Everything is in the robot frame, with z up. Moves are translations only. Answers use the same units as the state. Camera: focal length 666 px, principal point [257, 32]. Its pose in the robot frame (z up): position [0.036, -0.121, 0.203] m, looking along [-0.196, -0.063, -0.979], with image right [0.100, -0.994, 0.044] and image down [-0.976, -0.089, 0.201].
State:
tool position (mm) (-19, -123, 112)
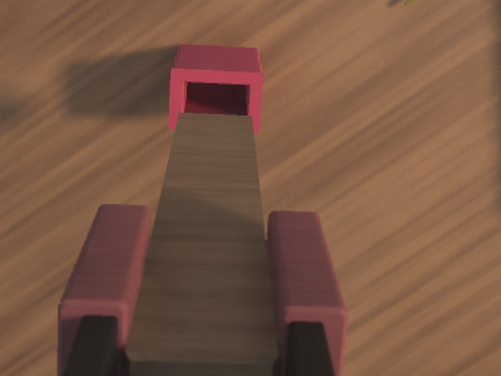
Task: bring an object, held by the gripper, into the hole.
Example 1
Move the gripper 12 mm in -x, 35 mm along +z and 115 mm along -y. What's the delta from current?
(-12, -115, 35)
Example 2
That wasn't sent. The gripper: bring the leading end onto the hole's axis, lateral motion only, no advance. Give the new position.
(-19, -123, 112)
